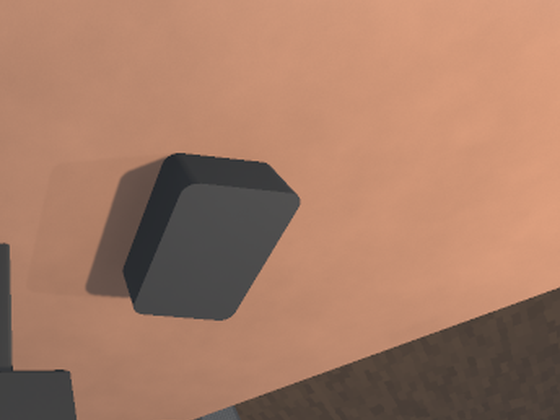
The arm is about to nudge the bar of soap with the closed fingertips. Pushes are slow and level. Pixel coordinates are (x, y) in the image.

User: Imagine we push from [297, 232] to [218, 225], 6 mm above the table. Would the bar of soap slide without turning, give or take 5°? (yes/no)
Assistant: no
